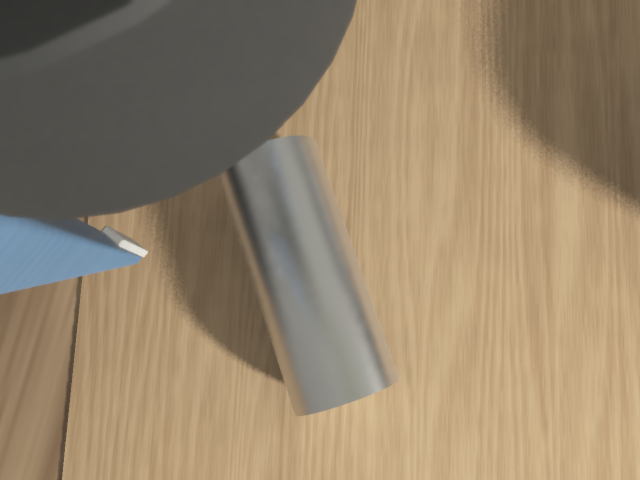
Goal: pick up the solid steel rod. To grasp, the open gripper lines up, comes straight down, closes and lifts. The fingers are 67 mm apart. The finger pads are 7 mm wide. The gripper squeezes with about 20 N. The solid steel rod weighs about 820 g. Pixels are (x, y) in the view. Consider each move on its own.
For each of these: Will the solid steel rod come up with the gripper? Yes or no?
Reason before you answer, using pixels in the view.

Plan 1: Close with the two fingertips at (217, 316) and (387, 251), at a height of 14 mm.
Way in: clear.
The fingers overlap it by 24 mm from their tips.
Width at the pads: 38 mm
Once gripped, the pads press on it head-on.
Weight: about 820 g
Center of mass: (305, 274), 2 mm horizontally from the middle of where it's gripped
The pads can hold that.
Answer: Yes

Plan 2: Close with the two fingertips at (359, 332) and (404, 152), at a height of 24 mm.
Way in: a finger hits the solid steel rod at (351, 342).
Answer: No

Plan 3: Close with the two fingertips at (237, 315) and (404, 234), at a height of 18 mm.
Way in: clear.
The fingers overlap it by 20 mm from their tips.
Width at the pads: 38 mm
Once gripped, the pads press on it about 5° from head-on.
Weight: about 820 g
Center of mass: (305, 274), 3 mm horizontally from the middle of where it's gripped
The pads can hold that.
Answer: Yes
